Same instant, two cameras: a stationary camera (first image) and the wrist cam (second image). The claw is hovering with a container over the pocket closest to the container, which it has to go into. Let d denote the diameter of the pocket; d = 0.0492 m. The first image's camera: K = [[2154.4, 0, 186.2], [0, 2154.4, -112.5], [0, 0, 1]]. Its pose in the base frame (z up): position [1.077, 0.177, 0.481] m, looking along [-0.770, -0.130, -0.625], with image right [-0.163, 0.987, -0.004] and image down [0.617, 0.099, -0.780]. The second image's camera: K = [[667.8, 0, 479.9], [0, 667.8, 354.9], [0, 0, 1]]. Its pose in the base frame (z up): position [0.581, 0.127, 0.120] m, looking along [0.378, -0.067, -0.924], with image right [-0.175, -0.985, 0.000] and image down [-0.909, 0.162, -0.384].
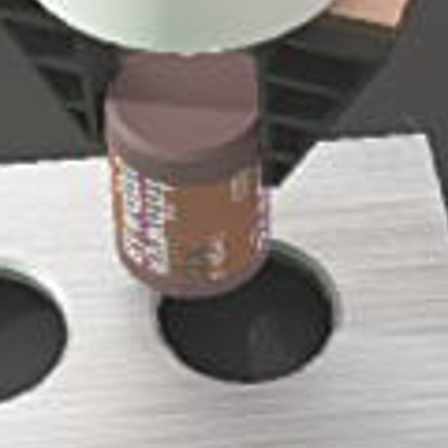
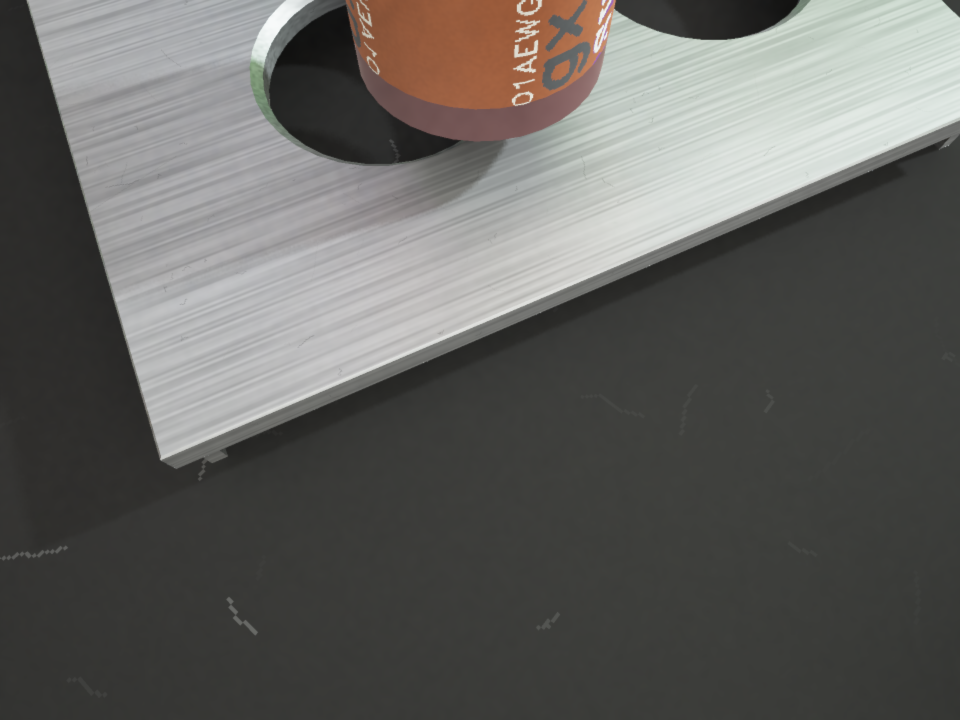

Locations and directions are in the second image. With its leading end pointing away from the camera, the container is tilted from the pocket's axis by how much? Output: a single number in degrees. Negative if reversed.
-3.1

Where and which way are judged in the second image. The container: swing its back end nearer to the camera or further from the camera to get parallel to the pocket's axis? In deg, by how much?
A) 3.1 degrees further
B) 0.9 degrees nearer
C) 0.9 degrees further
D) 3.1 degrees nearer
D

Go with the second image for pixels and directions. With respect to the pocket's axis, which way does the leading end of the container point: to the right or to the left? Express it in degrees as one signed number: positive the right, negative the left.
-0.3

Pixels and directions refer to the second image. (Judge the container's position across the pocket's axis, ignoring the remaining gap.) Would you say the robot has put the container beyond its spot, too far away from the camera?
No

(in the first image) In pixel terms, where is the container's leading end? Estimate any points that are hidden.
(192, 239)

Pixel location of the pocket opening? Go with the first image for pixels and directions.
(246, 307)

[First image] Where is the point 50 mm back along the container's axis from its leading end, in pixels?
(188, 117)

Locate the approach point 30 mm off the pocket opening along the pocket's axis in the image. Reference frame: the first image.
(247, 233)

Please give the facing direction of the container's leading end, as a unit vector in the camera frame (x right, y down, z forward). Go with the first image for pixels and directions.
[0.02, 0.75, 0.66]

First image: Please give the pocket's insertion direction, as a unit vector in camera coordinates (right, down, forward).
[0.00, 0.78, 0.63]

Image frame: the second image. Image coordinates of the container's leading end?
(480, 57)

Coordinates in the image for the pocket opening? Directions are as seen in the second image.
(383, 57)

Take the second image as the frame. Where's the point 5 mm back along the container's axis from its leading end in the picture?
(480, 33)

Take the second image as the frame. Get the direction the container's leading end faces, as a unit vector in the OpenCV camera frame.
[0.00, 0.43, 0.90]

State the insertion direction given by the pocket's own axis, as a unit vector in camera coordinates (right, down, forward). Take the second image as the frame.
[0.00, 0.38, 0.92]

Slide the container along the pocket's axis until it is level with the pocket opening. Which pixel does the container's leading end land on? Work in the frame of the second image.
(480, 97)

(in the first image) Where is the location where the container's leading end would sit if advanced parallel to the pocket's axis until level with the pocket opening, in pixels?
(192, 263)

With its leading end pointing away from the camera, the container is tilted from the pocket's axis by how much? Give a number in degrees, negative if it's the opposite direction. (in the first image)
2.9

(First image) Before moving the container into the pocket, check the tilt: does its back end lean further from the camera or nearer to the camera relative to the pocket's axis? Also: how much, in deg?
Nearer, 2.9 degrees
